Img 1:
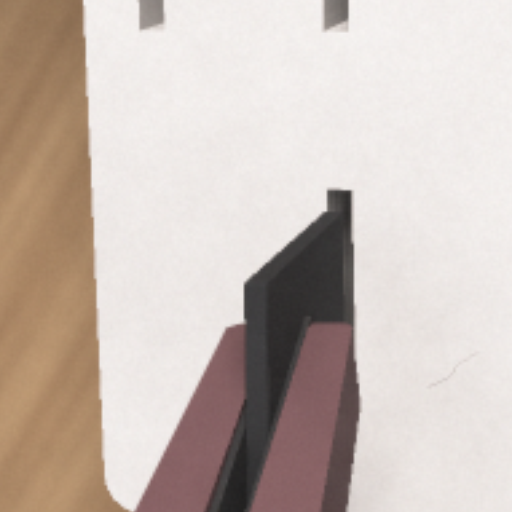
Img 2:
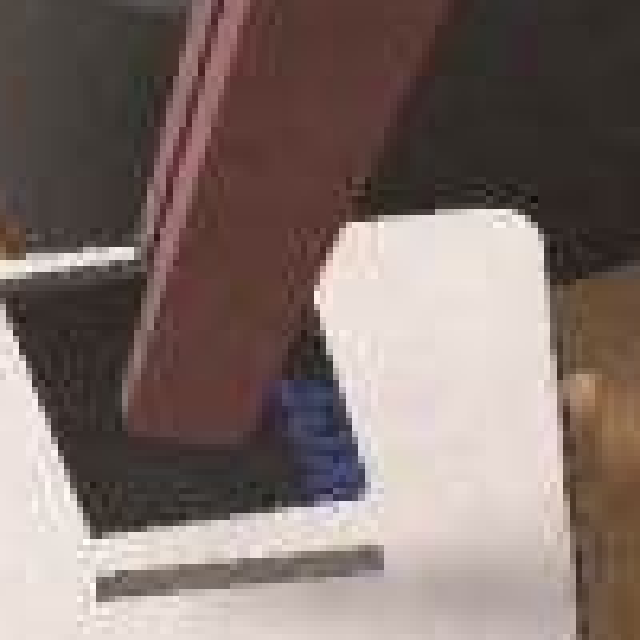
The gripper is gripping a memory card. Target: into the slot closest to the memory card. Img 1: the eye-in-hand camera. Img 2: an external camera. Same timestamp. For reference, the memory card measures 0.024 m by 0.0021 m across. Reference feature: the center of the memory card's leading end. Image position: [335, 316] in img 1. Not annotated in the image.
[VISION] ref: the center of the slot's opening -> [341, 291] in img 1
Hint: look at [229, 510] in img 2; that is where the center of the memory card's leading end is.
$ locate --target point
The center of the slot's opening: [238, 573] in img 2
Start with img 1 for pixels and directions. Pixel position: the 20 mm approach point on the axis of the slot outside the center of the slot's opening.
[294, 355]

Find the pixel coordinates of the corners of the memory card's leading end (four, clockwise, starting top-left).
[325, 211], [343, 211], [344, 421], [326, 421]

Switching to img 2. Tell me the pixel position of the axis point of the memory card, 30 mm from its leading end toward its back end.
[152, 280]

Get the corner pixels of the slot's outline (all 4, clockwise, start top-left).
[95, 573], [381, 544], [383, 572], [95, 602]

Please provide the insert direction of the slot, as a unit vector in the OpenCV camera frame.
[0.10, 0.45, 0.89]

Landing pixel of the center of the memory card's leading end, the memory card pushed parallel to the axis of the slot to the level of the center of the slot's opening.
[241, 562]

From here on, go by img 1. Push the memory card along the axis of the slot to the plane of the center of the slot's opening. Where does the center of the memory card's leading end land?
[351, 294]

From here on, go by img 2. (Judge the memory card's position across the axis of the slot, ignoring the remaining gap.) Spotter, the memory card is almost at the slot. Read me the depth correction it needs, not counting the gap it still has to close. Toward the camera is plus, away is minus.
+1.1 mm

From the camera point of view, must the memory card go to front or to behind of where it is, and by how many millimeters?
To front, 1.1 mm

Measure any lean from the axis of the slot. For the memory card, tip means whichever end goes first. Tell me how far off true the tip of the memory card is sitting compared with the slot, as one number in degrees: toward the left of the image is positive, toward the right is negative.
-4°

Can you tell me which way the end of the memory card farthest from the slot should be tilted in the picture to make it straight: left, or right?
Right

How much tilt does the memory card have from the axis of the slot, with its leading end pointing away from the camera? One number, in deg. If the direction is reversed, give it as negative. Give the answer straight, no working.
-3
